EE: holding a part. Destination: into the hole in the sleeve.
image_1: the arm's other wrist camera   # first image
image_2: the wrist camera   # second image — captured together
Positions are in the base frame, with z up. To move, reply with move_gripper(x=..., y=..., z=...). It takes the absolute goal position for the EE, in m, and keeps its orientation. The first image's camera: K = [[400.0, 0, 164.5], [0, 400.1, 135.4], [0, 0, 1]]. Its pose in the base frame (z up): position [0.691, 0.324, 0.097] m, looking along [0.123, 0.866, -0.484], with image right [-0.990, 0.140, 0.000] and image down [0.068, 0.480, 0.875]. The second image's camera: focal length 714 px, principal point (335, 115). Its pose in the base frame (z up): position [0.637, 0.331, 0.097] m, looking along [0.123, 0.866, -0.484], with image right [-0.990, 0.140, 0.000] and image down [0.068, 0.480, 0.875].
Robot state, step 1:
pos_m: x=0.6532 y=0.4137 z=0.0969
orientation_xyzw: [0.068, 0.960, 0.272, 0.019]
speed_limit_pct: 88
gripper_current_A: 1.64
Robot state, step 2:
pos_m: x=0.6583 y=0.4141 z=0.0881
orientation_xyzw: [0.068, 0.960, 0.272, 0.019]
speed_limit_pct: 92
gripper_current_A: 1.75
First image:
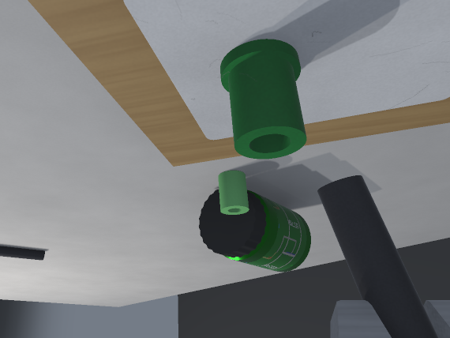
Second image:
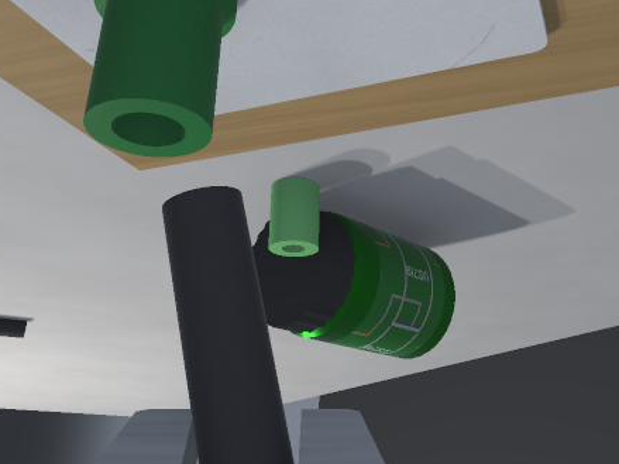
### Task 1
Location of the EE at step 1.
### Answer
x=0.6532 y=0.4137 z=0.0969
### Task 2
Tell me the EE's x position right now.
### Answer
0.6583 m
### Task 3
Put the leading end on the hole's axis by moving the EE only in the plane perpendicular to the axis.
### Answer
move_gripper(x=0.6704, y=0.4227, z=0.0881)
